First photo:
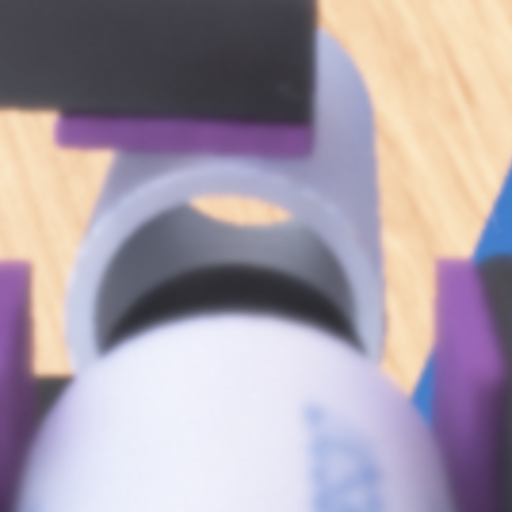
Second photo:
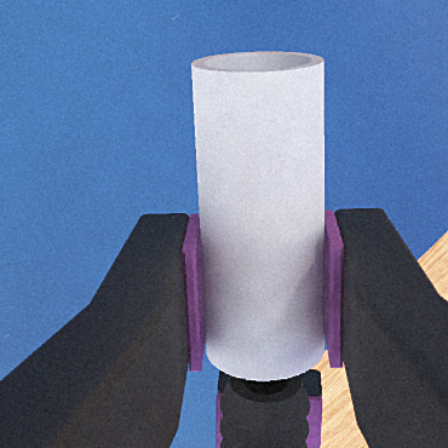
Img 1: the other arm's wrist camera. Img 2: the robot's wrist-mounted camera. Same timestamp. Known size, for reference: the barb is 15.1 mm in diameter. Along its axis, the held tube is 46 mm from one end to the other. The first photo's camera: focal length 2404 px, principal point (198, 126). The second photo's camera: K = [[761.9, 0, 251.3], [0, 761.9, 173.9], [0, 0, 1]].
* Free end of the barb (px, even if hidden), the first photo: (233, 363)
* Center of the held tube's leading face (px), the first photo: (224, 323)
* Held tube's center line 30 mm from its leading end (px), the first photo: (244, 185)
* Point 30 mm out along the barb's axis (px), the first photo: (232, 193)
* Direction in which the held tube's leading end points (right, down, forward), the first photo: [-0.06, 0.25, -0.97]
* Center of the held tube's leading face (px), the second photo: (265, 349)
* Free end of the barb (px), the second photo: (265, 380)
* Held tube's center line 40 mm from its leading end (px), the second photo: (258, 105)
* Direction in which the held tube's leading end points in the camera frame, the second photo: [0.03, 0.96, 0.30]
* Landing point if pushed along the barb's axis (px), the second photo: (264, 382)
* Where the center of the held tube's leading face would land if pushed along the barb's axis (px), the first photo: (224, 365)
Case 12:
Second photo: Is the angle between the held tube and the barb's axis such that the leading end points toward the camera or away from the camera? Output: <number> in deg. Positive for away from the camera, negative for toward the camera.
-2.5
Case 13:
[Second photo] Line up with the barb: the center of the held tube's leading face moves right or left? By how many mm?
0 mm
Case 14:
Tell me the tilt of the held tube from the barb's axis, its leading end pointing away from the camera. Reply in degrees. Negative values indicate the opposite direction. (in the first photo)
-2.6
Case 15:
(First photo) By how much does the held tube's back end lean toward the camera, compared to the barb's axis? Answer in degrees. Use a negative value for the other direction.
-2.6
